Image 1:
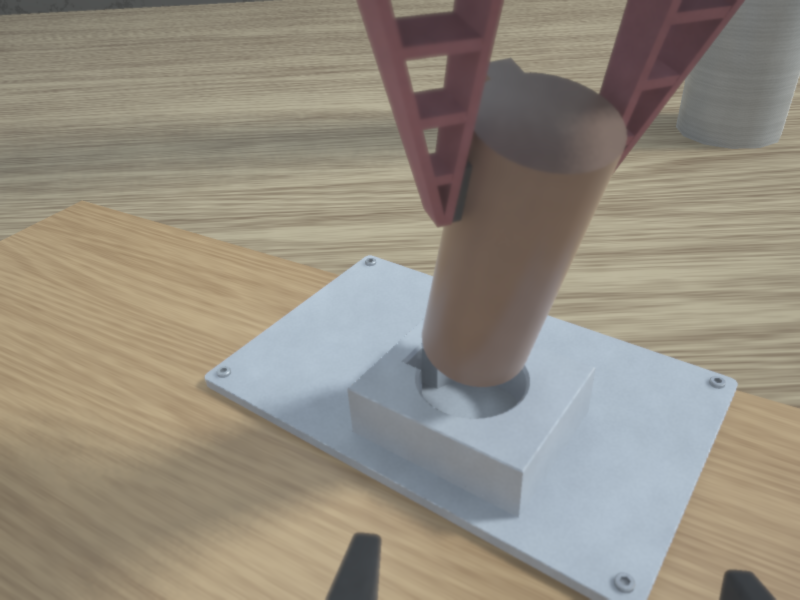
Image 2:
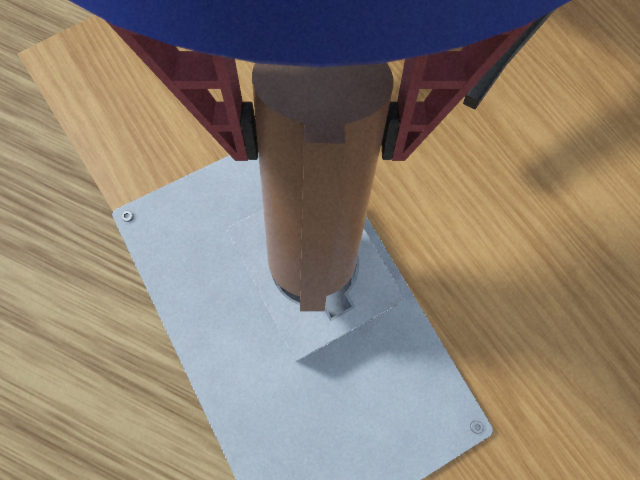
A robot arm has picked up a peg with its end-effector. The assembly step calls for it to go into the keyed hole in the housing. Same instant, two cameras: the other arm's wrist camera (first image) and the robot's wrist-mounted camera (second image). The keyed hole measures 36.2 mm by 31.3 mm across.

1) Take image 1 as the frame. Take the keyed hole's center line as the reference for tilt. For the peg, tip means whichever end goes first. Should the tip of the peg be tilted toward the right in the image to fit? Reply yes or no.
yes
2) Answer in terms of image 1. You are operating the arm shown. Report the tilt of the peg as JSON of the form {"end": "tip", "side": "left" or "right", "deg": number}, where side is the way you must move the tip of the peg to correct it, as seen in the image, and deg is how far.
{"end": "tip", "side": "right", "deg": 10}
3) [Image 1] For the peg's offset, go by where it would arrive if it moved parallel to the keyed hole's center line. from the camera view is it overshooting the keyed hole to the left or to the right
to the right
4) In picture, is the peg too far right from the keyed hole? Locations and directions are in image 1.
Yes
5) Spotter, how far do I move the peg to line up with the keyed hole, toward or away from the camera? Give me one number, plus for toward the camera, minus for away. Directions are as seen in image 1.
+1.5 mm
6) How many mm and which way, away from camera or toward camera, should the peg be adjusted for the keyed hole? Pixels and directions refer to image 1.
1.5 mm toward the camera.
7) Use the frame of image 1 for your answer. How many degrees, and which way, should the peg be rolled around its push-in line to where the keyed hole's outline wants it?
29° counterclockwise.
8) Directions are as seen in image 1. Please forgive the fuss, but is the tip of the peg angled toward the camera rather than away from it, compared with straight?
No
